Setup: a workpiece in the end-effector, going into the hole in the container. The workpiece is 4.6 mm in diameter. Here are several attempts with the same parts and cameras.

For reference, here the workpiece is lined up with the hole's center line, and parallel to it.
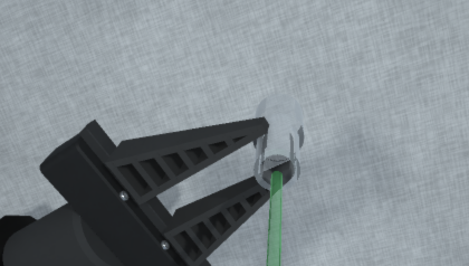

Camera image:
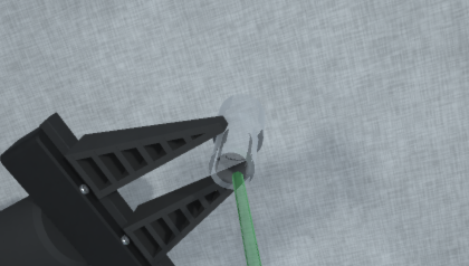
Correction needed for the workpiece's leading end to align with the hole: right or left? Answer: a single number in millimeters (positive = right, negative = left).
-3
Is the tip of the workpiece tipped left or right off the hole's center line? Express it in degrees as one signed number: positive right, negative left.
-9
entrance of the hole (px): (231, 168)

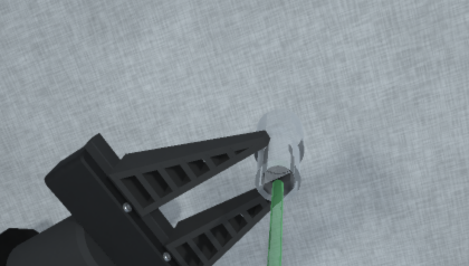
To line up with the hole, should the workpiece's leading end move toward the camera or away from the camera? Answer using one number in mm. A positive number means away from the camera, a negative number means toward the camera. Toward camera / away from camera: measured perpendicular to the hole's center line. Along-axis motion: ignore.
2
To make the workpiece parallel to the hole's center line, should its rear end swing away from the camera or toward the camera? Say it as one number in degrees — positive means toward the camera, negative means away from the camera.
0
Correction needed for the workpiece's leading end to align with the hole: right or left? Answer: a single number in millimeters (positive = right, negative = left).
0
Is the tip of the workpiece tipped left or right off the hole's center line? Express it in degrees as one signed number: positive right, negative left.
0
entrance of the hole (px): (277, 181)

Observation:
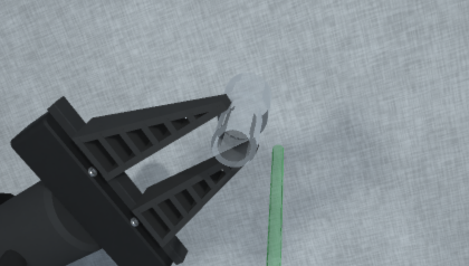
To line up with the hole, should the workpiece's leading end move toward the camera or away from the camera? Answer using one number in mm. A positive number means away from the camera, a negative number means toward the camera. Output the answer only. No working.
8
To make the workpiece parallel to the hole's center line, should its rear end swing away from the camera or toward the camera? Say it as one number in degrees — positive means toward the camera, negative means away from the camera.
6
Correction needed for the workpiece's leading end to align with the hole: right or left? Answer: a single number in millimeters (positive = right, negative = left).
-18
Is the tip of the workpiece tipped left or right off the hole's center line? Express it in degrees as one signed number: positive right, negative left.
-3
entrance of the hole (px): (233, 146)
